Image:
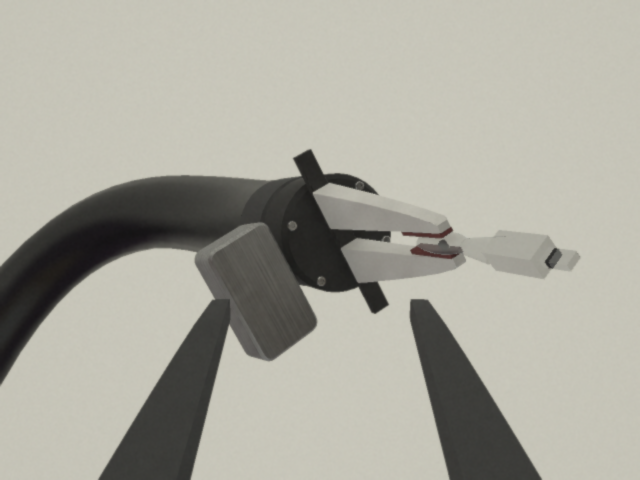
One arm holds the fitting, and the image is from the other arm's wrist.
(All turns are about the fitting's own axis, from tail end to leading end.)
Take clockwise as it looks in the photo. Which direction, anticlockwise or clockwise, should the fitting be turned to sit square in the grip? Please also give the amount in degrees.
Clockwise, 18°
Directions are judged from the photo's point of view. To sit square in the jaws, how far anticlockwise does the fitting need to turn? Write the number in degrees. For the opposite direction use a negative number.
-18
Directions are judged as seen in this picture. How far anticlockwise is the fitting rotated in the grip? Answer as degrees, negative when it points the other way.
+18
